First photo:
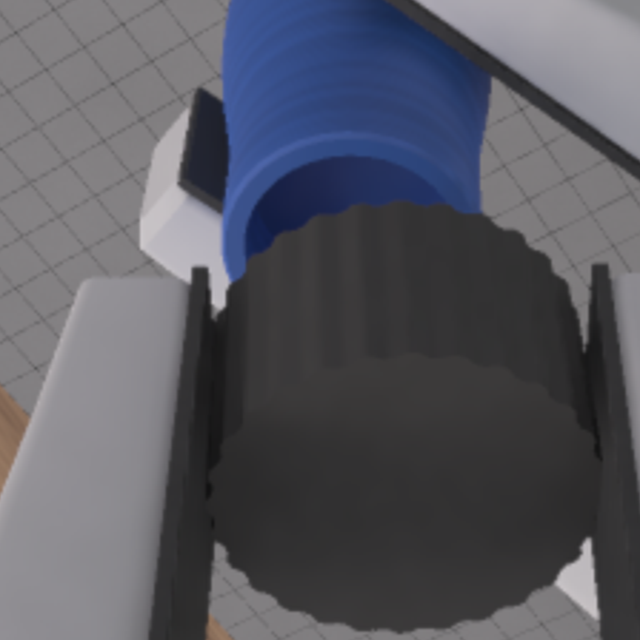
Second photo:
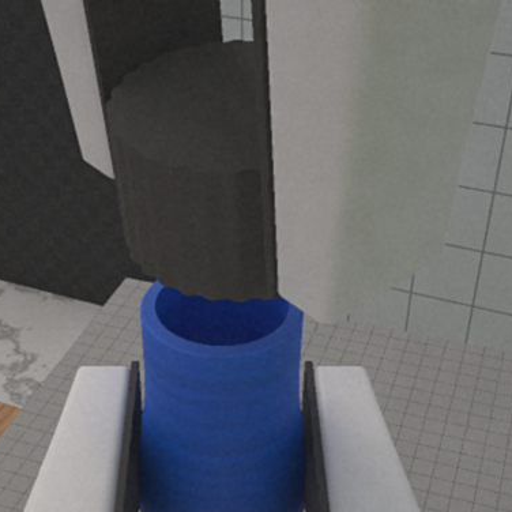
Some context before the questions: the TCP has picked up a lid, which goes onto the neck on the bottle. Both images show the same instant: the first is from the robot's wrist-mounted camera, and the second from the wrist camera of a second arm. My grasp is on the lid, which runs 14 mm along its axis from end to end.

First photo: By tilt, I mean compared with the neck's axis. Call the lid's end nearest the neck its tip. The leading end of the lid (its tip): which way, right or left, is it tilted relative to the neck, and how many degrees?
Left, 2°

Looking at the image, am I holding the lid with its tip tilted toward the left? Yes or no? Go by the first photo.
Yes

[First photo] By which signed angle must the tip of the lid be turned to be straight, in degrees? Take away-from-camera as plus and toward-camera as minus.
+5°

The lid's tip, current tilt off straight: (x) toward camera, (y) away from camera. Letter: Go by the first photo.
x
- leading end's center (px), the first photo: (397, 346)
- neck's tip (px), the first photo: (352, 248)
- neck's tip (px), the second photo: (221, 304)
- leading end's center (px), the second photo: (241, 224)
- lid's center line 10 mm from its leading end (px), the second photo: (237, 139)
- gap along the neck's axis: 1.2 cm
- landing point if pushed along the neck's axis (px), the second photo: (239, 316)
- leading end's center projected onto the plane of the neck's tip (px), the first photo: (396, 247)

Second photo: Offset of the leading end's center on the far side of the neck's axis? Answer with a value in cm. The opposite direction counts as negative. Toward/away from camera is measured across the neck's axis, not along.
-0.2

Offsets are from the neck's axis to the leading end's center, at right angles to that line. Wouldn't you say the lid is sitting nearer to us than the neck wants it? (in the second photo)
Yes

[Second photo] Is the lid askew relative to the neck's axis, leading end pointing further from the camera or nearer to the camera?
further

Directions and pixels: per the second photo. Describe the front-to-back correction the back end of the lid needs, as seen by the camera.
Leaning away from the camera
